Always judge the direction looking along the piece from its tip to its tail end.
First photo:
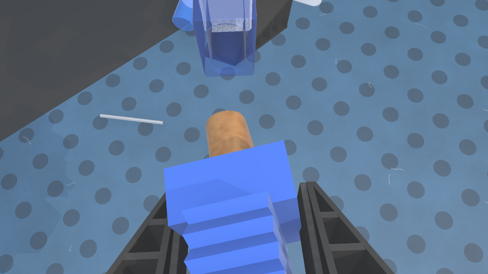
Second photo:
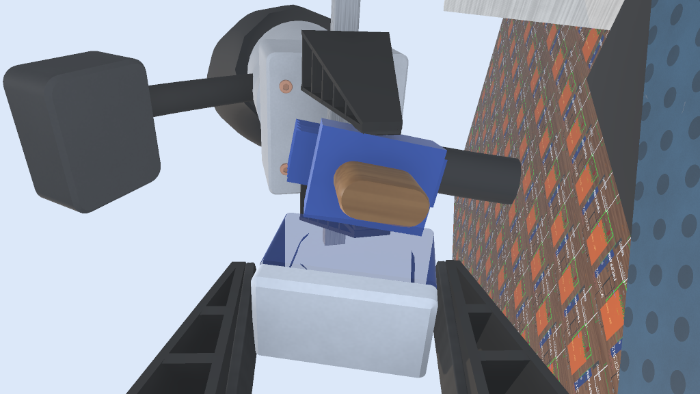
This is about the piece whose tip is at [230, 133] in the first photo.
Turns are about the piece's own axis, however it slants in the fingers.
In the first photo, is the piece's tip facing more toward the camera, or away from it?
Away
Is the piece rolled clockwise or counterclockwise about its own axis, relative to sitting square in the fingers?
Clockwise
